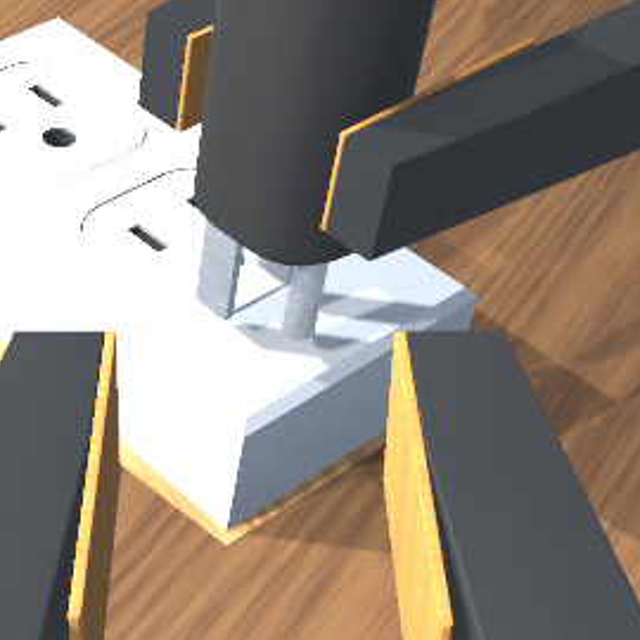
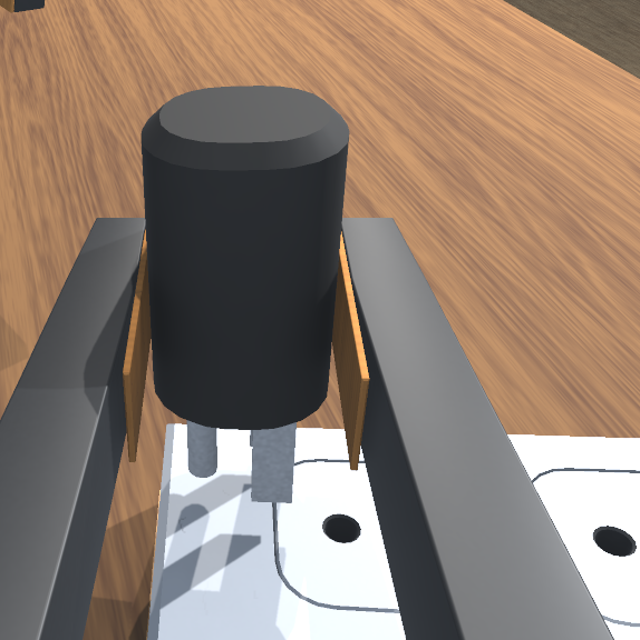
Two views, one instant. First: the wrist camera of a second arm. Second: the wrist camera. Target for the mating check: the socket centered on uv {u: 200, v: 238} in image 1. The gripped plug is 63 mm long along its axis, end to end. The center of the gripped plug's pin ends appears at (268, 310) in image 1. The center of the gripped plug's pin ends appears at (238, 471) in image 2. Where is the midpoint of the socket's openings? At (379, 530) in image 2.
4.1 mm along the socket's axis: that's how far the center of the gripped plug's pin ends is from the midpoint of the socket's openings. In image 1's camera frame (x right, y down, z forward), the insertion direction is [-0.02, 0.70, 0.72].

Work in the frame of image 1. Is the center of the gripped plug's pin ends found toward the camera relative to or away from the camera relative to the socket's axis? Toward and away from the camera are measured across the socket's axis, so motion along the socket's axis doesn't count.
Toward
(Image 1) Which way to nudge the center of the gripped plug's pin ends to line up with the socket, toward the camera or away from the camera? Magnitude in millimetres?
Away, 20.0 mm
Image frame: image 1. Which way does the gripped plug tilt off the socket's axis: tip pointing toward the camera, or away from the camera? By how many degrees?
Away, 1.0°
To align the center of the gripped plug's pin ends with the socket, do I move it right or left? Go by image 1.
Left
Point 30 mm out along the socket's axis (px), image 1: (223, 75)
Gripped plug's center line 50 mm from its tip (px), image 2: (242, 203)
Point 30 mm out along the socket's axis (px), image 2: (402, 384)
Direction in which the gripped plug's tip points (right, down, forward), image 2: [0.07, 0.84, 0.54]
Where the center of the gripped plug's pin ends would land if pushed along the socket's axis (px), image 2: (238, 488)
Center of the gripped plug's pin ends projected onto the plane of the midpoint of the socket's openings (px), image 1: (265, 331)
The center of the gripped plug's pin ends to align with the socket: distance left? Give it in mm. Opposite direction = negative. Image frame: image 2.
-22.8
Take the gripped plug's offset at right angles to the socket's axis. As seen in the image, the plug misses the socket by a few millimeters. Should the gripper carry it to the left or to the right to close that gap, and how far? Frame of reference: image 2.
To the right, 22.8 mm
